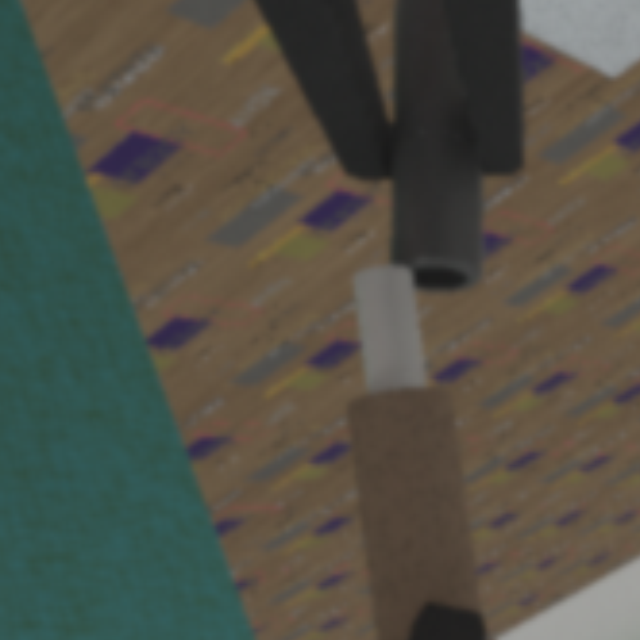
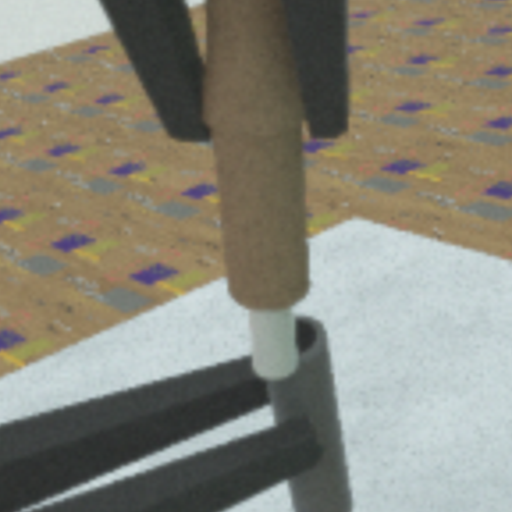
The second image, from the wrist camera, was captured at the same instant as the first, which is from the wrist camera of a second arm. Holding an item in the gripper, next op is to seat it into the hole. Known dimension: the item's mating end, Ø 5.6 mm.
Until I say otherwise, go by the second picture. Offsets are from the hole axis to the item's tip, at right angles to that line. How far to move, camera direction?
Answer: 5 mm away from the camera.
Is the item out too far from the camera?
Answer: No
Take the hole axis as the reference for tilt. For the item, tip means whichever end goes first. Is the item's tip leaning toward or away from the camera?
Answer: It's leaning toward the camera.
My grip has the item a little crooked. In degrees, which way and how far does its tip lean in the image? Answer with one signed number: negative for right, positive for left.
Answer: 5°
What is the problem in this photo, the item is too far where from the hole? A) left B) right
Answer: A
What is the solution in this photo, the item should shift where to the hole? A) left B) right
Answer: B
